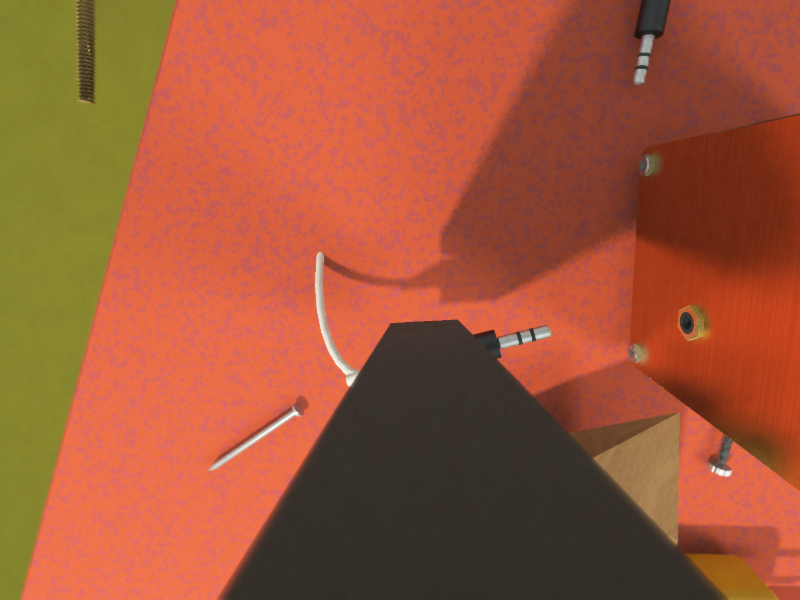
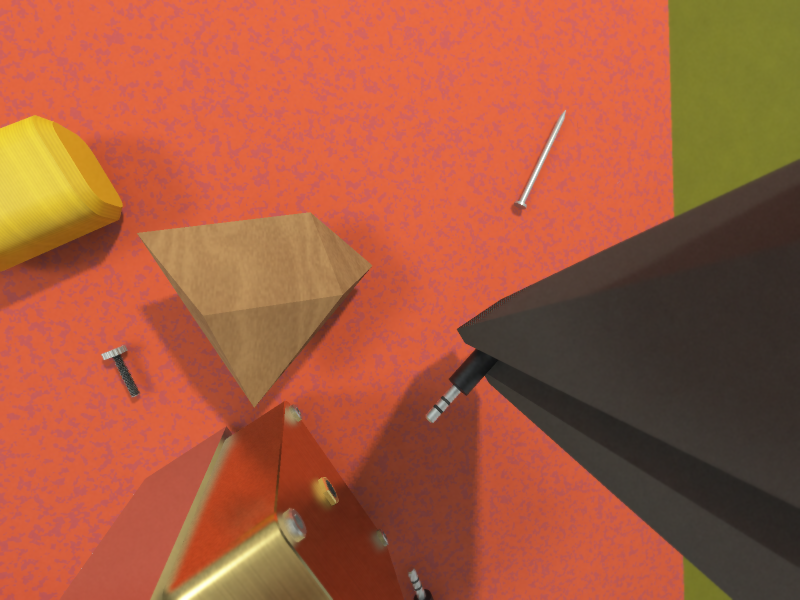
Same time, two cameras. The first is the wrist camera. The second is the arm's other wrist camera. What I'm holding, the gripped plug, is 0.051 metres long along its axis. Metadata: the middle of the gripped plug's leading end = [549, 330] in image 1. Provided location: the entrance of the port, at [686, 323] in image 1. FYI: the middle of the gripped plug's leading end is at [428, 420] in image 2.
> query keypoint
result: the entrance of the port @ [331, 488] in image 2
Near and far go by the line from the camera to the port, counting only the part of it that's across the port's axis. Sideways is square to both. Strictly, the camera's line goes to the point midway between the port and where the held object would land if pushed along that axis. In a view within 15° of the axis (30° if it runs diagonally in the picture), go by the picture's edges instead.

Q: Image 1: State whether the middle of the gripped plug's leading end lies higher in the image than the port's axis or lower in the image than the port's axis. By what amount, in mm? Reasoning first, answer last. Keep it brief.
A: Tip at [549, 330], port at [686, 323]
Gap along the axis ≈ 35.6 mm
Pushed straight in, it lands at [686, 323]
Its miss has a component of 0.1 px down in the image
Scale that way ≈ 3.84 px/mm
Offset = 0.1 / 3.84 = 0.0 mm
Answer: 0.0 mm
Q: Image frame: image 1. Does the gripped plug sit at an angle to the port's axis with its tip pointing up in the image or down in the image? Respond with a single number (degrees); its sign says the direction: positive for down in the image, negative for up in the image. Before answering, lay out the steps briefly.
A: Tip at [549, 330]
10 mm back along its center line: [512, 339]
If it were straight, that would be at [511, 332]
The difference has a component of 7.4 px down in the image
At about 3.79 px/mm, that's 7.4 / 3.79 = 2.0 mm
Its back end leans asin(2.0 / 10) = 12° that way, so its tip points up in the image
Answer: -12
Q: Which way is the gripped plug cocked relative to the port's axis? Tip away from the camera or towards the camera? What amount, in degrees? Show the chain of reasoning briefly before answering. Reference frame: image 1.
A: If it were straight, the gripped plug would be seen about 73° from end-on
It's seen about 81° from end-on
Its back end leans 81 - 73 = 8° away from the camera, so its tip points towards the camera
Answer: 8° towards
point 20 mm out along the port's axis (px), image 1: [609, 327]
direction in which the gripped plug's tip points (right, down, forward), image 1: [0.96, -0.26, -0.12]
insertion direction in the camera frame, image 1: [1.00, -0.06, -0.03]
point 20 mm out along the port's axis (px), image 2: [386, 449]
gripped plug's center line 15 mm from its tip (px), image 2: [459, 384]
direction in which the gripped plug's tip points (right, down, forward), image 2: [-0.68, 0.71, -0.17]
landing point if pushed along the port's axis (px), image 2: [331, 488]
